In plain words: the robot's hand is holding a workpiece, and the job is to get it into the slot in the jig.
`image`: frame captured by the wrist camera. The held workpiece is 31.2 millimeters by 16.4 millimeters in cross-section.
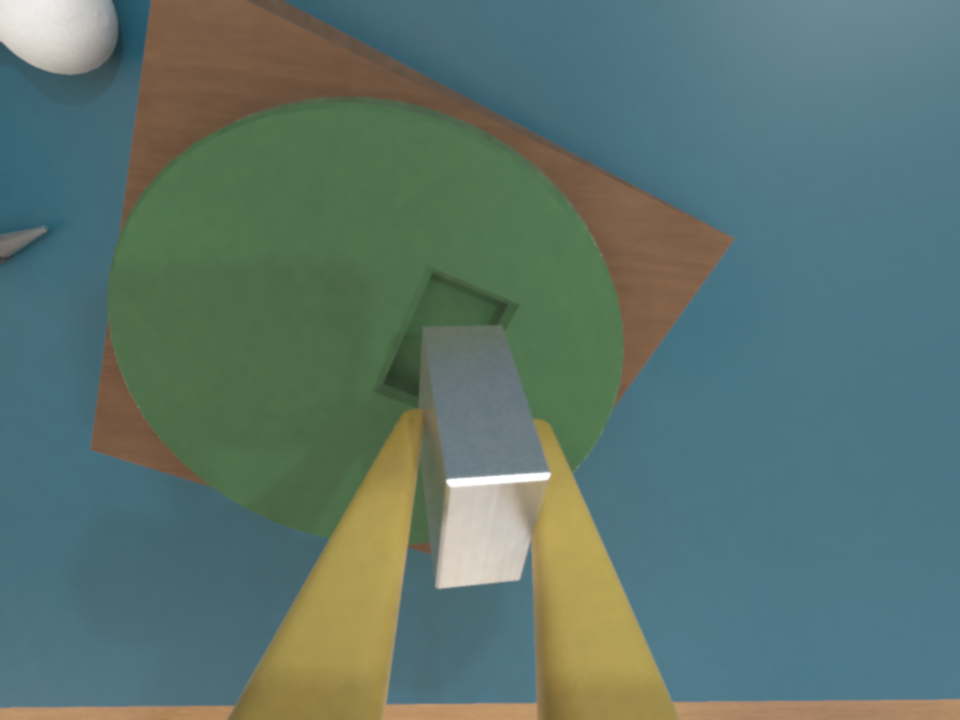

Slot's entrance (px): [442, 350]
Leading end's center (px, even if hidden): [456, 380]
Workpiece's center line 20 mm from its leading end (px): [470, 449]
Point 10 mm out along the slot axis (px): [439, 372]
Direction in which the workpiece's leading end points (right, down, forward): [-0.17, -0.64, 0.75]
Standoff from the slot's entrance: 17 mm
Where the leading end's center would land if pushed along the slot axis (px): [459, 342]

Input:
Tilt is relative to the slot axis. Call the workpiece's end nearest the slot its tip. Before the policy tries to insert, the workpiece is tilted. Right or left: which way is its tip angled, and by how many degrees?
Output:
Left, 11 degrees

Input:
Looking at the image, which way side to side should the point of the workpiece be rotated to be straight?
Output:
Right

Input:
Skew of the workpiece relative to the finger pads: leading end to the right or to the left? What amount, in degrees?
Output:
11° left

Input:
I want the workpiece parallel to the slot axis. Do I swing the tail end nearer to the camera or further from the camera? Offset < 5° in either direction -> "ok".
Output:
Nearer

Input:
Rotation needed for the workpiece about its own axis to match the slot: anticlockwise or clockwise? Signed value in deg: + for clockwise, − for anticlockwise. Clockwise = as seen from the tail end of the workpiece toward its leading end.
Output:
19

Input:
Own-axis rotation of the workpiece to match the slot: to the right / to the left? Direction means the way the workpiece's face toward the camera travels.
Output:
Right

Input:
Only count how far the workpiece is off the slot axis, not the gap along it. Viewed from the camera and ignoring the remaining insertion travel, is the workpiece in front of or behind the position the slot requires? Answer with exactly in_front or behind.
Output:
in_front

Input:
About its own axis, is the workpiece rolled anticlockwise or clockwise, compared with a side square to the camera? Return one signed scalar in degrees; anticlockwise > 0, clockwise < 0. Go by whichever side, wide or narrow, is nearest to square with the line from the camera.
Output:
-13
